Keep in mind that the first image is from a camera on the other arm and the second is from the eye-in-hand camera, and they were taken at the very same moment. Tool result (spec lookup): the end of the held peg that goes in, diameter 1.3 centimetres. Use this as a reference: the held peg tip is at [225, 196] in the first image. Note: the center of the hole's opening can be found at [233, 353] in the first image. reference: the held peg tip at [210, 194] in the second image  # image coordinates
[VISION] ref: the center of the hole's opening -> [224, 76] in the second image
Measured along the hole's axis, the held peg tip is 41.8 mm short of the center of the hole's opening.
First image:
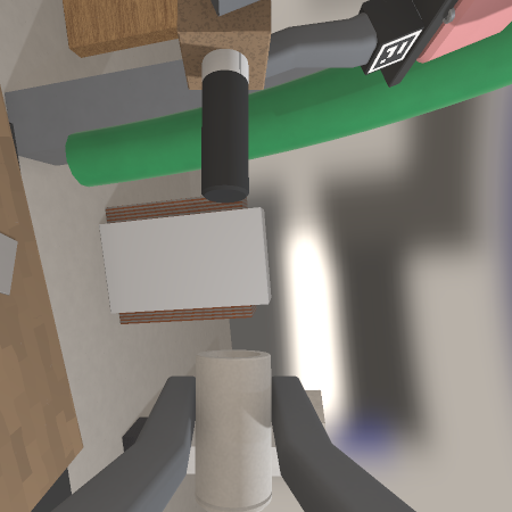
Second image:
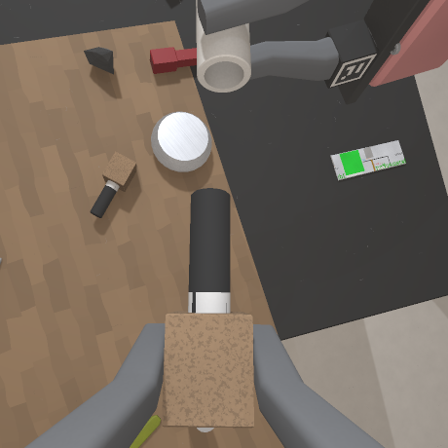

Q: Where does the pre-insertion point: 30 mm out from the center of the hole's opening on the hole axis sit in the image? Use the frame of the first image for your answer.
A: [233, 235]
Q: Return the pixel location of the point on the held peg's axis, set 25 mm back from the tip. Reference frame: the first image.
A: [225, 109]
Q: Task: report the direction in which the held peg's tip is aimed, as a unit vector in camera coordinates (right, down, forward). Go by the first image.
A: [0.00, 1.00, -0.10]
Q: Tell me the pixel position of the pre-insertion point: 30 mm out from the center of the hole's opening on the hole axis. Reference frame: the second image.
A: [226, 157]
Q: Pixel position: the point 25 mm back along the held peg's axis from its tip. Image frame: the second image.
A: [209, 269]
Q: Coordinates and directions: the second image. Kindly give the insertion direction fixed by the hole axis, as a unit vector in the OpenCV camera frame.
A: [-0.02, -0.98, 0.18]
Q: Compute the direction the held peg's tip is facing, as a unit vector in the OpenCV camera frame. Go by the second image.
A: [0.01, -0.98, 0.18]
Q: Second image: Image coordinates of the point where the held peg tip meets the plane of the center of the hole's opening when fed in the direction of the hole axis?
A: [208, 80]
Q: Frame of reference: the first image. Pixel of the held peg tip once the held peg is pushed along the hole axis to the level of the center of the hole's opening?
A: [224, 351]
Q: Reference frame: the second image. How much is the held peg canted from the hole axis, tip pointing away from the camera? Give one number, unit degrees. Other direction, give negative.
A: 0
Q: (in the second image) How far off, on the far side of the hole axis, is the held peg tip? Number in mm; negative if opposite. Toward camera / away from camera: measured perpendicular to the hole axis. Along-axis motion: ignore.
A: 2.1
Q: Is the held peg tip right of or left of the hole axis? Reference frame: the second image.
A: Left
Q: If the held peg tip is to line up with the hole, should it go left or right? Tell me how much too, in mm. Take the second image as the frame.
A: 5.5 mm right
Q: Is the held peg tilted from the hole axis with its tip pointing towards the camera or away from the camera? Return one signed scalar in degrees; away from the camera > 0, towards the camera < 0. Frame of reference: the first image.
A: -2
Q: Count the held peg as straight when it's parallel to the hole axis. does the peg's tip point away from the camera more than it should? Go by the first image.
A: no
